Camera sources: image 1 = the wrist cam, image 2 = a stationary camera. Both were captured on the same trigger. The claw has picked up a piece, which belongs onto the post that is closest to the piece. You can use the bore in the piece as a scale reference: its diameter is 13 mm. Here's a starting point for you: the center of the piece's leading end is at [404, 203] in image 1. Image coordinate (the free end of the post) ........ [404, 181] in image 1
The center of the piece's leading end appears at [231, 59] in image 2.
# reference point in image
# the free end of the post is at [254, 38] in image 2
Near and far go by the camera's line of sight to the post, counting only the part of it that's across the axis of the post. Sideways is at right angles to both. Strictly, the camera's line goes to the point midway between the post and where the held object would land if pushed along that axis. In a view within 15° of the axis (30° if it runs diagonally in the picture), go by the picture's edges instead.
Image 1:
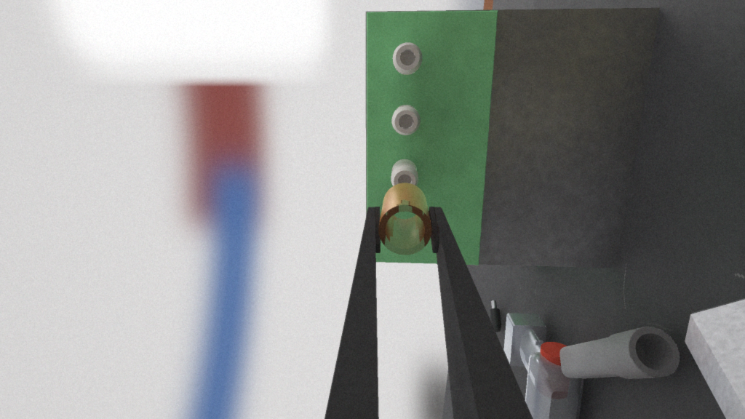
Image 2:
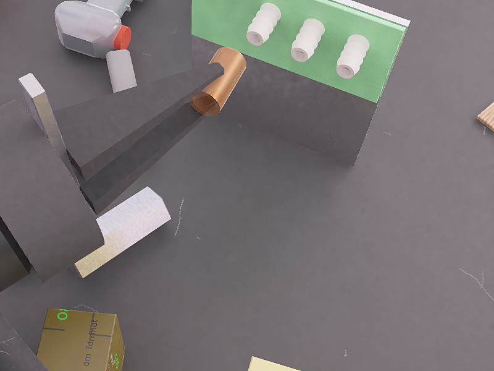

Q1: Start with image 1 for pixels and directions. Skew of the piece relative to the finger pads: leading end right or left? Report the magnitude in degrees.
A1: 4° right
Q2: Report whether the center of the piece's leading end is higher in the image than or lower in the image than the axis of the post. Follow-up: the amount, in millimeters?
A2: 5.1 mm lower
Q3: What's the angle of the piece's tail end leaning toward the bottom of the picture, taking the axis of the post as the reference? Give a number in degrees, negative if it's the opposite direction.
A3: 0
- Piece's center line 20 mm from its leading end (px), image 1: [404, 218]
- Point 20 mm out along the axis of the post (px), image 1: [405, 191]
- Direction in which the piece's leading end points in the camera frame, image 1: [0.08, -0.28, 0.96]
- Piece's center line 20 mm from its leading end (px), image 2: [215, 85]
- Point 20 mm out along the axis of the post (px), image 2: [240, 62]
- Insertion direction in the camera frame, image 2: [0.39, -0.76, 0.52]
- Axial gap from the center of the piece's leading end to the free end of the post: 20.0 mm
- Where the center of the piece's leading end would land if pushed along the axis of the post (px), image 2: [246, 35]
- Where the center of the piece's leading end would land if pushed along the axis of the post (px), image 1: [404, 192]
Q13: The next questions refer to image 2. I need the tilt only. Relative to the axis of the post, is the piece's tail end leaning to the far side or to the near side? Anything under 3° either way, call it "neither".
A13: neither
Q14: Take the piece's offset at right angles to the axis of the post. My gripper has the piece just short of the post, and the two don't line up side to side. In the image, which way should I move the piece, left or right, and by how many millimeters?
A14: Right, 4.9 mm
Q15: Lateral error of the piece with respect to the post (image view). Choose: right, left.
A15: Left
